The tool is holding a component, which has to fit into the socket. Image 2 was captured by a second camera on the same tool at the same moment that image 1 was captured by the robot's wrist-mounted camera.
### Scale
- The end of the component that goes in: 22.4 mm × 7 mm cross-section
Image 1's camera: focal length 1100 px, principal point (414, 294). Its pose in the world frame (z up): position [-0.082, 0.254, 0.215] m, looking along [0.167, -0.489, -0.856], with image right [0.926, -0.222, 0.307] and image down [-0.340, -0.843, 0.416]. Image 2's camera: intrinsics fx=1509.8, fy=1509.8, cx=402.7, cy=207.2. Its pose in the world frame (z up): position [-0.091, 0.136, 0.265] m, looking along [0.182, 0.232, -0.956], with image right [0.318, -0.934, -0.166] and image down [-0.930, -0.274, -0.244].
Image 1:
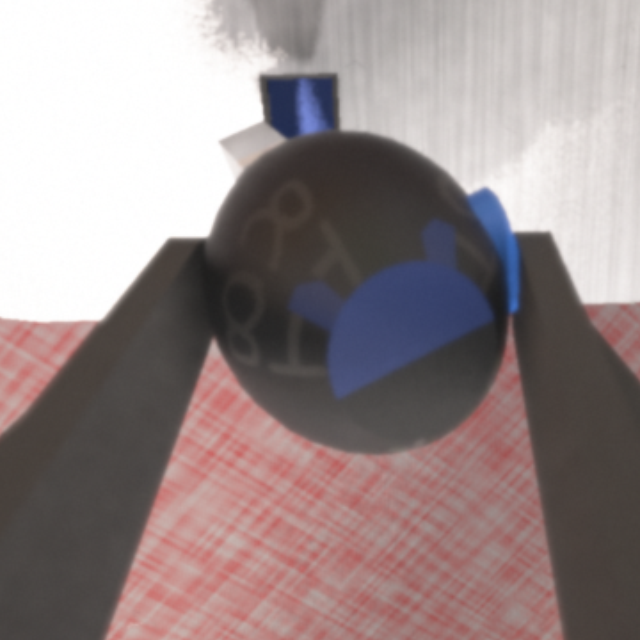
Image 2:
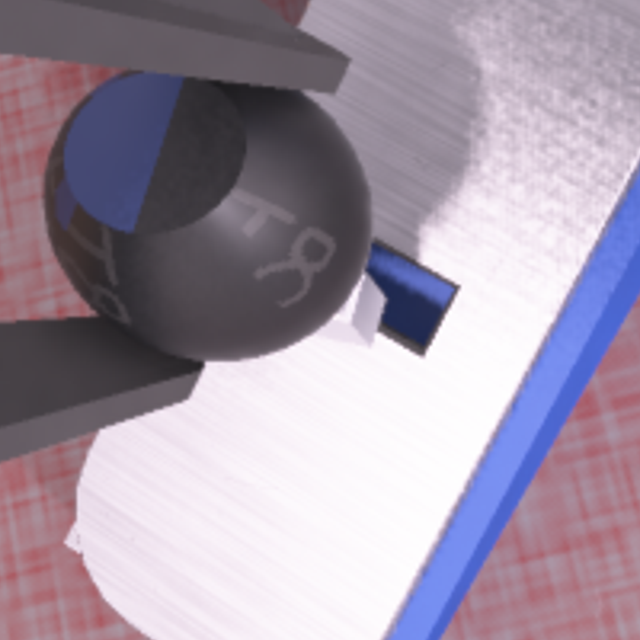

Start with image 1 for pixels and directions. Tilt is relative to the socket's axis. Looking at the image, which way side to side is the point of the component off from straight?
Left

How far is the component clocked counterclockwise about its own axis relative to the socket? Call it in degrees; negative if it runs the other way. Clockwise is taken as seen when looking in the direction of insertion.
18

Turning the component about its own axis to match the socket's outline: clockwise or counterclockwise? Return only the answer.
clockwise

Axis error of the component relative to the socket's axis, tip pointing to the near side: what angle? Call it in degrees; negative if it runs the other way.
-9

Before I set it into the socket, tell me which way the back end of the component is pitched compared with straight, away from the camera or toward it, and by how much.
Toward the camera by 9°

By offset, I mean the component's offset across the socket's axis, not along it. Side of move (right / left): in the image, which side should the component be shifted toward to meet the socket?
Right

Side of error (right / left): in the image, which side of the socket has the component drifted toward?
Left

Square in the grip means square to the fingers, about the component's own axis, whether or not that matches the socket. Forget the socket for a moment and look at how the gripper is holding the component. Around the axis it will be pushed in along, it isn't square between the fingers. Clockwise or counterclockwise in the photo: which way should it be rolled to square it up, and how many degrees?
clockwise, 19 degrees

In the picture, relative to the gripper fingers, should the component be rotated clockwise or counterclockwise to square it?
It should be rotated clockwise.
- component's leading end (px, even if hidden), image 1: (266, 198)
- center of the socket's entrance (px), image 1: (303, 159)
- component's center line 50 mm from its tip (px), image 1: (385, 323)
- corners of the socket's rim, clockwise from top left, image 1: (265, 81), (331, 79), (339, 232), (277, 234)
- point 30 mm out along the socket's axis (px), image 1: (292, 232)
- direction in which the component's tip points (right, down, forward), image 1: [-0.37, -0.34, 0.87]
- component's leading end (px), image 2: (302, 308)
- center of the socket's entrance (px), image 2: (362, 277)
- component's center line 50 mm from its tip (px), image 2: (181, 179)
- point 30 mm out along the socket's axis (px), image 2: (287, 285)
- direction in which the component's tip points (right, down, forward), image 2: [0.19, 0.33, 0.92]
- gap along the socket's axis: 18.0 mm
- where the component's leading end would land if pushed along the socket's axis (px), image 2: (346, 301)
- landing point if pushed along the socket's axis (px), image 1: (275, 157)
